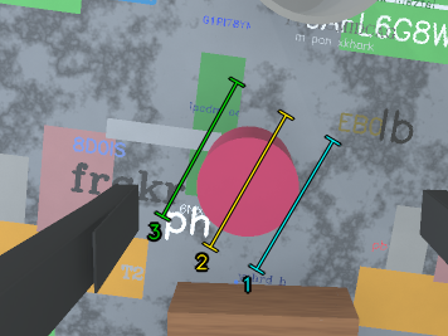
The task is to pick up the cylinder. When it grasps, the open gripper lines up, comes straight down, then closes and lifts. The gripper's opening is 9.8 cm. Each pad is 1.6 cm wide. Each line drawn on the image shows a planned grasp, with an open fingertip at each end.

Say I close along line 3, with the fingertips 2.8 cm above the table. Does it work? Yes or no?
No
